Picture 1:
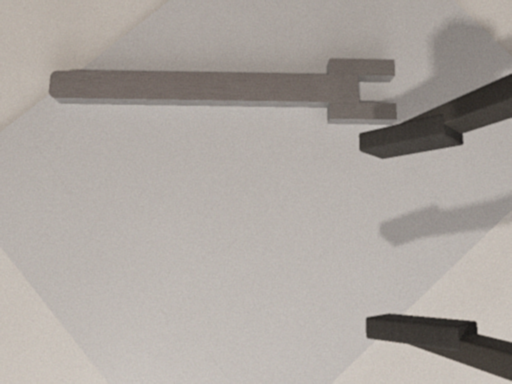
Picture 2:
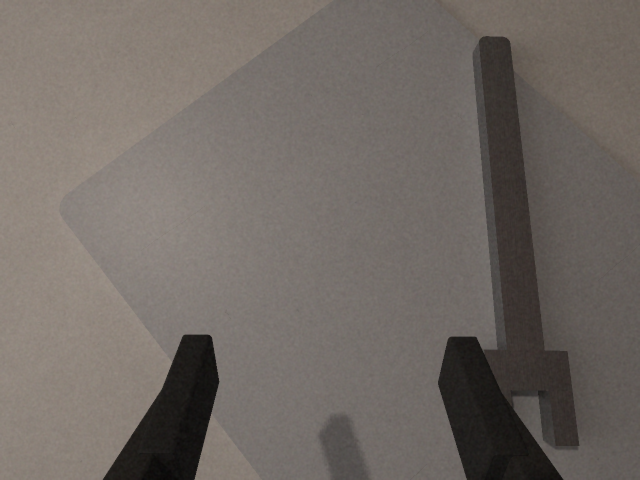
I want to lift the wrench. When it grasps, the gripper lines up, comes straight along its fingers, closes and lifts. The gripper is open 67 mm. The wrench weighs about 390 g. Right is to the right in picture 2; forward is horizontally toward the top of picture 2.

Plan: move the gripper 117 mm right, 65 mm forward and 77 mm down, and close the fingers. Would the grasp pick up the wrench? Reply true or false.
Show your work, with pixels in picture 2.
Open fingertips: [485, 222] and [615, 224]
Their height above the table: 13 mm
Way in: clear.
The fingers overlap it by 5 mm from their tips.
Width at the pads: 18 mm
Once gripped, the pads press on it head-on.
Weight: about 390 g
Center of mass: [509, 237]
The pads can hold that.
Answer: true

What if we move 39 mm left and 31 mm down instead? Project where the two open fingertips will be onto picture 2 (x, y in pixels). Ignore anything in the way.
[130, 356] and [313, 357]

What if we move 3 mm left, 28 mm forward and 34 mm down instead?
[233, 281] and [404, 282]

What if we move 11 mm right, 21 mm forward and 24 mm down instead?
[265, 296] and [448, 297]
